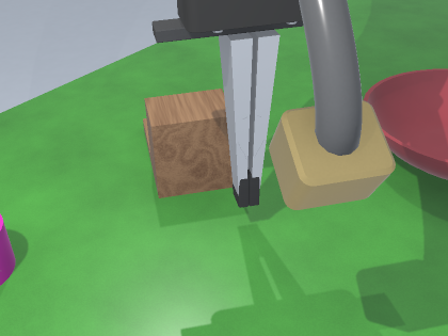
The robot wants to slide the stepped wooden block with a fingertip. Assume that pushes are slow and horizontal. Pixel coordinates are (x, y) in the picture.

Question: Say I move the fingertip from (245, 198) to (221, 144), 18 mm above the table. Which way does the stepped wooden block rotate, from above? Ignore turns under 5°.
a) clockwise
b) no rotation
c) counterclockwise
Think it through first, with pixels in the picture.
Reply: In the picture, it goes mostly up.
The center of mass is at (188, 141). Projected to the push's height, it's at (188, 147).
The push's line passes right of the center of mass.
Pushing up, right of the center of mass, turns it counterclockwise.
Answer: c
